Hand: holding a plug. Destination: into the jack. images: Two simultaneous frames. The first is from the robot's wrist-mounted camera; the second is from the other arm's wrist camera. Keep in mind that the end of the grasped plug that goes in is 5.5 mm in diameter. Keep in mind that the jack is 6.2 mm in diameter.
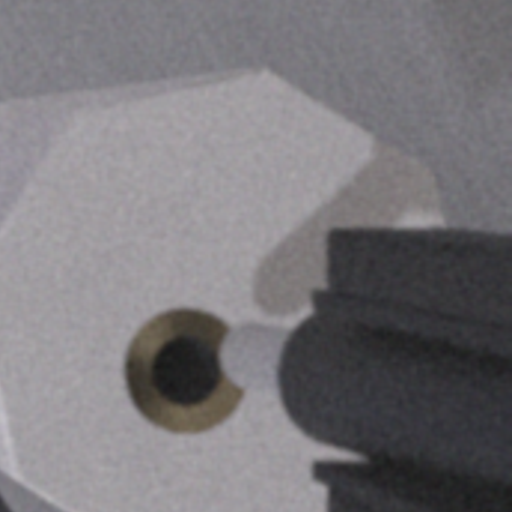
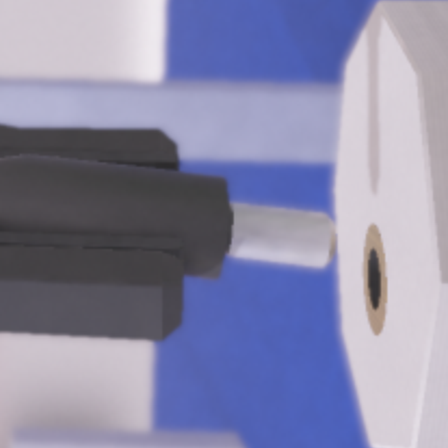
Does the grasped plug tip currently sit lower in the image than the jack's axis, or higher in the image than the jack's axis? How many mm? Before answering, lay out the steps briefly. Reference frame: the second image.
Tip at (332, 241), jack at (374, 278)
Gap along the axis ≈ 4.1 mm
Pushed straight in, it lands at (375, 243)
Its miss has a component of 35.6 px up in the image
Scale that way ≈ 10.22 px/mm
Offset = 35.6 / 10.22 = 3.5 mm
Final answer: higher, 3.5 mm
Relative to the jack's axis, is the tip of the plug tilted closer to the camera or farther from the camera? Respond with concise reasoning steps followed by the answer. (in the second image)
Tip at (332, 241)
30 mm back along its center line: (37, 205)
If it were straight, that would be at (37, 226)
The difference has a component of 3.3 px closer to the camera
At about 1.33 px/mm, that's 3.3 / 1.33 = 2.5 mm
Its tail end leans asin(2.5 / 30) = 5° that way, so its tip points farther from the camera
Final answer: farther
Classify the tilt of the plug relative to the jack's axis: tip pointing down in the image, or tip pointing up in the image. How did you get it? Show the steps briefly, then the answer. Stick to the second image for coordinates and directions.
Tip at (332, 241)
30 mm back along its center line: (37, 205)
If it were straight, that would be at (37, 226)
The difference has a component of 19.7 px up in the image
At about 9.48 px/mm, that's 19.7 / 9.48 = 2.1 mm
Its tail end leans asin(2.1 / 30) = 4° that way, so its tip points down in the image
Final answer: down
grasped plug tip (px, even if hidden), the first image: (244, 353)
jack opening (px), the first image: (186, 371)
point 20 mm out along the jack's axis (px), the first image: (330, 417)
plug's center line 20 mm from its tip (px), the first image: (440, 398)
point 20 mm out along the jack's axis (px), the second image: (170, 266)
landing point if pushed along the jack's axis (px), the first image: (218, 346)
